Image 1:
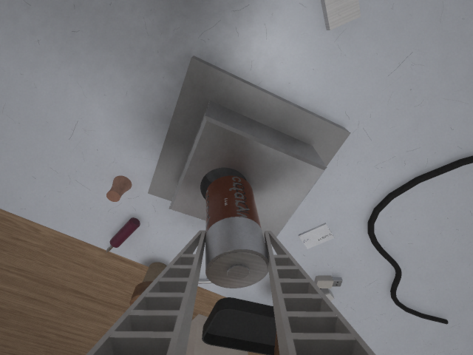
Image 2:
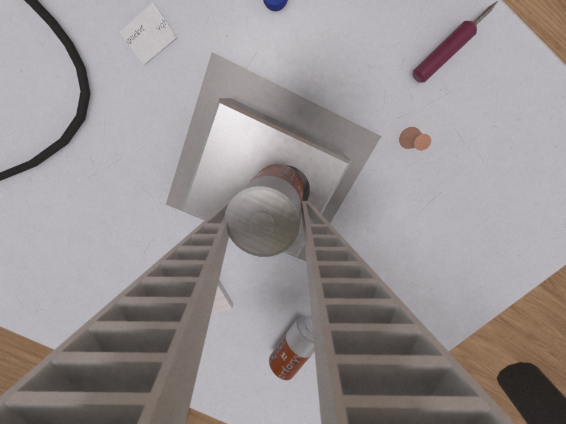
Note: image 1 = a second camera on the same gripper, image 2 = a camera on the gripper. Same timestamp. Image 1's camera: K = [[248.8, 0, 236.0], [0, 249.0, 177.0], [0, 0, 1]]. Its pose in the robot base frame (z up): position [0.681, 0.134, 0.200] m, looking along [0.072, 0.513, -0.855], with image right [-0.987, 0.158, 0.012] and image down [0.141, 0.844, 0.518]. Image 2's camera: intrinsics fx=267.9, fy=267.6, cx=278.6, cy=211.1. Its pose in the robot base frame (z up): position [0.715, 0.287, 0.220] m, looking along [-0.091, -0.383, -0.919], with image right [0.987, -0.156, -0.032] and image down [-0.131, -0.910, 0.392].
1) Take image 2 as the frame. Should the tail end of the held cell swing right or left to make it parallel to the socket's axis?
right
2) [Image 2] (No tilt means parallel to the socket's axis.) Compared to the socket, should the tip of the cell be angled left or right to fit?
Left.
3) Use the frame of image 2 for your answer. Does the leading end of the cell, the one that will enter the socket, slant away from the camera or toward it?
away
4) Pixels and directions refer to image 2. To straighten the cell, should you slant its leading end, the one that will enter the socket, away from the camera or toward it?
toward
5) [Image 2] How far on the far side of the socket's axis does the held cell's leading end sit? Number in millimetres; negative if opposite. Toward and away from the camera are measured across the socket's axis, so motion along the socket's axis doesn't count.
-2
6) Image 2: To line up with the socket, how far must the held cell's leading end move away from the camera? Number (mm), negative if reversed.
2
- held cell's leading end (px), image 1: [229, 194]
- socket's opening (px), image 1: [224, 188]
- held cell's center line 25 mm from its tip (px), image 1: [232, 219]
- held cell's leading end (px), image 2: [278, 189]
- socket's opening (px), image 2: [283, 190]
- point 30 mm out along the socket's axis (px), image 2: [283, 207]
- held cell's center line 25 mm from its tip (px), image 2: [272, 200]
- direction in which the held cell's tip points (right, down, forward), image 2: [0.11, -0.32, 0.94]
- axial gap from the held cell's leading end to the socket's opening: 4 mm
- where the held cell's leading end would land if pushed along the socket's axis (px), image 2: [278, 187]
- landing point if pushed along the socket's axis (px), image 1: [229, 191]
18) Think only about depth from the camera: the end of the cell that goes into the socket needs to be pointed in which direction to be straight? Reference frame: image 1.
Away from the camera
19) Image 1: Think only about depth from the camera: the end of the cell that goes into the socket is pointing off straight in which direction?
Toward the camera
